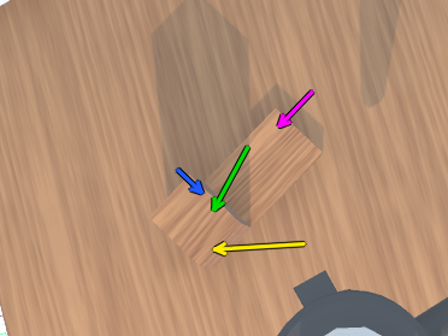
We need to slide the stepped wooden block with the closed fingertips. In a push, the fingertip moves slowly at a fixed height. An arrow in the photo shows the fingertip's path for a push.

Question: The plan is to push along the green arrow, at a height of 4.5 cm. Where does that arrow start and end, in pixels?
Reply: From [247, 147] to [214, 209]

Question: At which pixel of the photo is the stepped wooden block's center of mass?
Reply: [217, 209]

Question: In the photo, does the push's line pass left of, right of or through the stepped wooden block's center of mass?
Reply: Through it

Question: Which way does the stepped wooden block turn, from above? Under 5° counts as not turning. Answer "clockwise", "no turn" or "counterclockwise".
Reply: no turn
